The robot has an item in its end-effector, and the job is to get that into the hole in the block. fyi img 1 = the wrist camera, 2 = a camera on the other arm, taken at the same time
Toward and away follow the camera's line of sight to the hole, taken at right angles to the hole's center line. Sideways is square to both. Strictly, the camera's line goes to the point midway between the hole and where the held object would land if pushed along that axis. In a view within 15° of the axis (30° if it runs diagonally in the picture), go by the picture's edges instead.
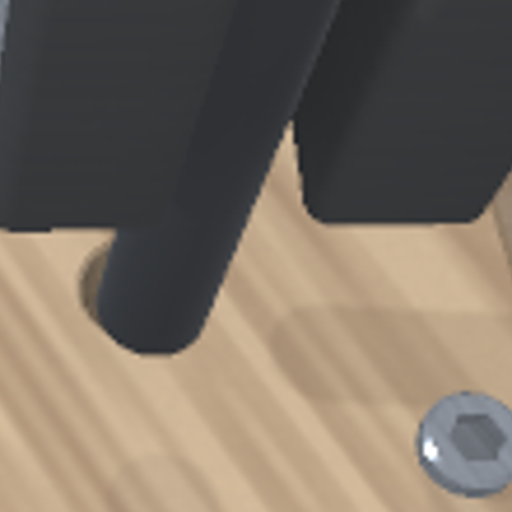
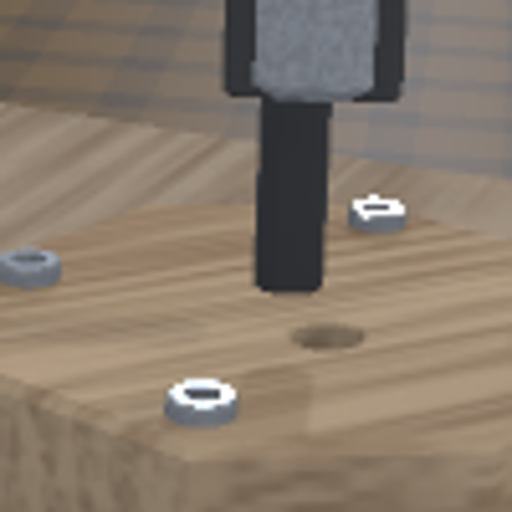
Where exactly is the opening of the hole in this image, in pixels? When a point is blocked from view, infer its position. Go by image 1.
(137, 289)
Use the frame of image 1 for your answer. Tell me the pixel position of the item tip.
(151, 306)
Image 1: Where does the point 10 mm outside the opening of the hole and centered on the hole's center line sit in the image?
(161, 217)
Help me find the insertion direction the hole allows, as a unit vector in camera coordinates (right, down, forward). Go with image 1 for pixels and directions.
[-0.01, 0.44, 0.90]
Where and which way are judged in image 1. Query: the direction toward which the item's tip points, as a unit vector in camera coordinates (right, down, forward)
[-0.01, 0.44, 0.90]
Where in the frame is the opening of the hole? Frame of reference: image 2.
(325, 335)
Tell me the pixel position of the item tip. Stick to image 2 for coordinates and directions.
(288, 282)
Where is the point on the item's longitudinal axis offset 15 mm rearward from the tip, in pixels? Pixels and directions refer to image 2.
(294, 141)
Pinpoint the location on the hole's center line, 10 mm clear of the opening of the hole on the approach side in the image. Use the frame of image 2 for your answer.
(329, 243)
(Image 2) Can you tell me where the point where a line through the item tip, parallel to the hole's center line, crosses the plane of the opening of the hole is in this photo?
(286, 332)
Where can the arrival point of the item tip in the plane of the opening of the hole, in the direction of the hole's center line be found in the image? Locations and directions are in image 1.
(138, 343)
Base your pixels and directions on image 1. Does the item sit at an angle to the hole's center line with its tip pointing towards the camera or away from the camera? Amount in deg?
0.0 deg
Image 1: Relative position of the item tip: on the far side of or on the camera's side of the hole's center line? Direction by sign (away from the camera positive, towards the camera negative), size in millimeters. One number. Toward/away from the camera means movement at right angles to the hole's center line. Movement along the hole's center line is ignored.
-3.8
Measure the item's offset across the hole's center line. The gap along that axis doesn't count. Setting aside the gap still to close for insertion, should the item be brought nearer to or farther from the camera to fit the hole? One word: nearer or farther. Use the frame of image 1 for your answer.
farther
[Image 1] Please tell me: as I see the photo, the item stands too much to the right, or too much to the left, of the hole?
Too much to the right
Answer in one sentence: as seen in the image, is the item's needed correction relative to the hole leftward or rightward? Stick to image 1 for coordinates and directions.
Its needed correction is leftward.
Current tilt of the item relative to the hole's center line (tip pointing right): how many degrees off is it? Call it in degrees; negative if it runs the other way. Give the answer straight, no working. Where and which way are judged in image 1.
0.0
